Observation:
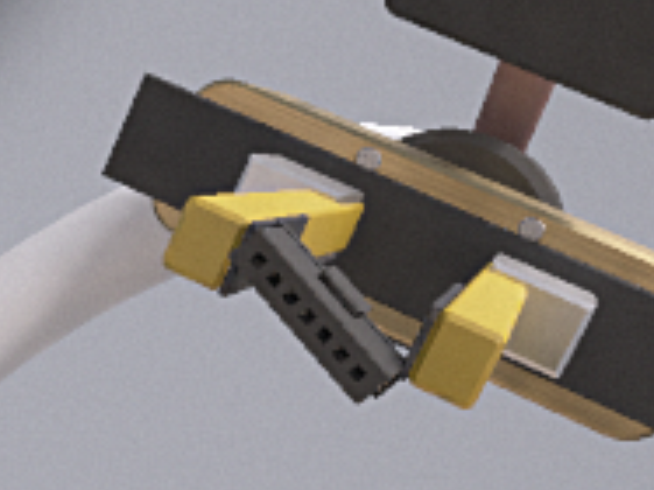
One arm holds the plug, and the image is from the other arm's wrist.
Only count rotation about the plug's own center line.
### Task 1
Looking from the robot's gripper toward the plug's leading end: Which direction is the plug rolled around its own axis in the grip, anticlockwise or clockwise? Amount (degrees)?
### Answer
anticlockwise, 23°

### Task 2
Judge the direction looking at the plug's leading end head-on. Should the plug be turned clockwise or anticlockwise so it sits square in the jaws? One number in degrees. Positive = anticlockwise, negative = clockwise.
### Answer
23

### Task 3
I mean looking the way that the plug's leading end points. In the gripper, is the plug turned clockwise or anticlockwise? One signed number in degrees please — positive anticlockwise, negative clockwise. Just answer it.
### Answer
23
